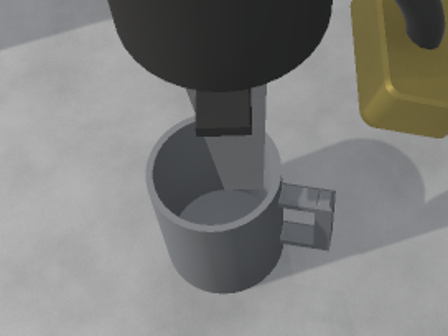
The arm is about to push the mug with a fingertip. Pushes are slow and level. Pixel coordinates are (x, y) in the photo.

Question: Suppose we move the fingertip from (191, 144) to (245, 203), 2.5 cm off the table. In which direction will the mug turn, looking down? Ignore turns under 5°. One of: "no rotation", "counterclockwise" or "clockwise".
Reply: clockwise
